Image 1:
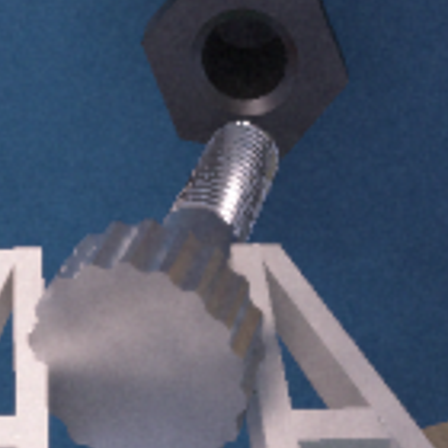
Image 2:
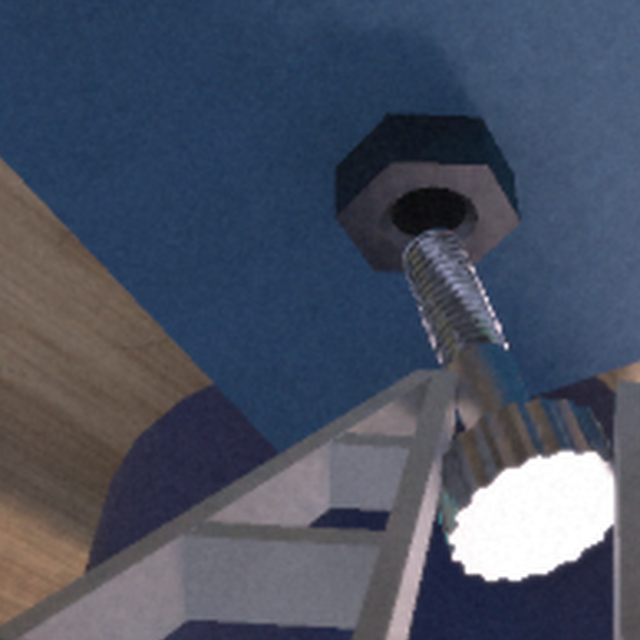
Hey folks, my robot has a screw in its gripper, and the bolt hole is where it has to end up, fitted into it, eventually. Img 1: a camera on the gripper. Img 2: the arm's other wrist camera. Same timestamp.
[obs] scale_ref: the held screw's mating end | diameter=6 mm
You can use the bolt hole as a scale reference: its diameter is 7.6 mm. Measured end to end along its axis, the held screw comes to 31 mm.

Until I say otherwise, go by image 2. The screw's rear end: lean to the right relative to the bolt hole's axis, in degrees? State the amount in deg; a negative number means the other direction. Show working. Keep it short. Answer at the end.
Leading end at (431, 251)
30 mm back along its center line: (535, 505)
If it were straight, that would be at (456, 545)
The difference has a component of 81.8 px to the right
At about 12.99 px/mm, that's 81.8 / 12.99 = 6.3 mm
Its rear end leans asin(6.3 / 30) = 12° that way, so its leading end points to the left
Final answer: 12
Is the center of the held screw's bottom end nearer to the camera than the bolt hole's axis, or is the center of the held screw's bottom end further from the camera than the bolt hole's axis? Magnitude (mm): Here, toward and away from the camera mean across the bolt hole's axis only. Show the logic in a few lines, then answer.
Image 2: leading end at (431, 251), bolt hole at (429, 220)
Image 1: leading end at (245, 153), bolt hole at (244, 62)
Let g be the gap along the axis, d the offset away from image 2's camera, and s the offset to the right in image 2
s ≈ -0.1 mm
In image 2 it looks 2.9 mm out along the axis: 0.74 g + 0.67 d = 2.9
In image 1 it looks 7.4 mm out along the axis: 0.28 g - 0.96 d + 0.08 s = 7.4
Solving: g = 8.6 mm, d = -5.2 mm
Final answer: Nearer, 5.2 mm
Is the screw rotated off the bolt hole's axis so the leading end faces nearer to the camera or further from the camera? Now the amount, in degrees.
Further, 6°
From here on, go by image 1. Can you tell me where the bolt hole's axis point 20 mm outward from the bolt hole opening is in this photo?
(240, 138)
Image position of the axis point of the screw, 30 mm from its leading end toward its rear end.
(139, 359)
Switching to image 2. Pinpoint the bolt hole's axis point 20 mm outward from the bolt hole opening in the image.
(443, 387)
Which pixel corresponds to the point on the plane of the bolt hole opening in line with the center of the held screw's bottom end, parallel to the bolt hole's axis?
(426, 184)
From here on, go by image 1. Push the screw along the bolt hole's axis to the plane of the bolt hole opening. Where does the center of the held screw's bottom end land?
(246, 119)
